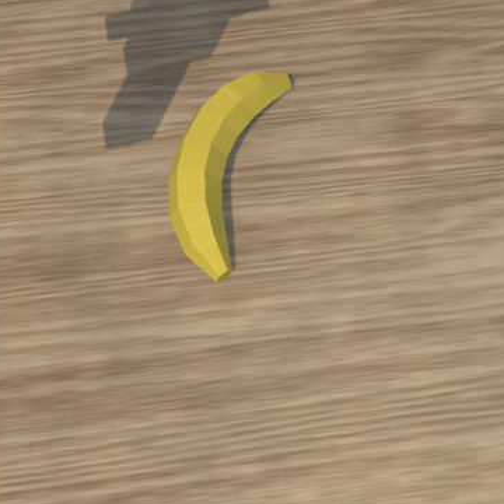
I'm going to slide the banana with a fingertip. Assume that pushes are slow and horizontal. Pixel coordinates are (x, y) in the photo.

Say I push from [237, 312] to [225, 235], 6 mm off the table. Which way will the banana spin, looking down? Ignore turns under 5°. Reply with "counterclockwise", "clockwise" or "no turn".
no turn
